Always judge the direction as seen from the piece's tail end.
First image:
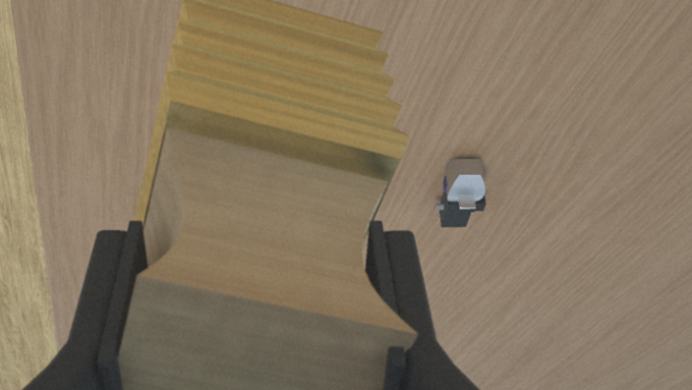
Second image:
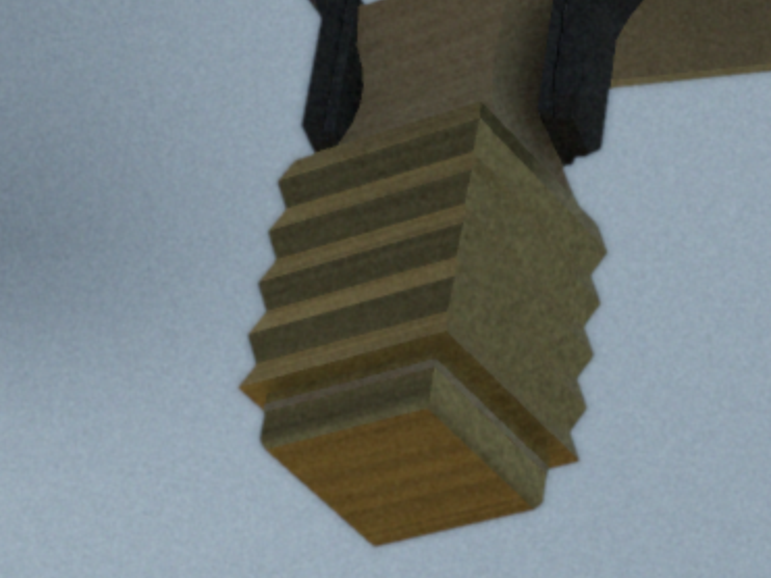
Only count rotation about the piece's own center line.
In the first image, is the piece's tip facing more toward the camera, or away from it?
Away
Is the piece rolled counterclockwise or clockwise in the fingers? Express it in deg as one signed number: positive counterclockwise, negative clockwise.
-15.8
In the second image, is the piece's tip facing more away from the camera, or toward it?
Toward
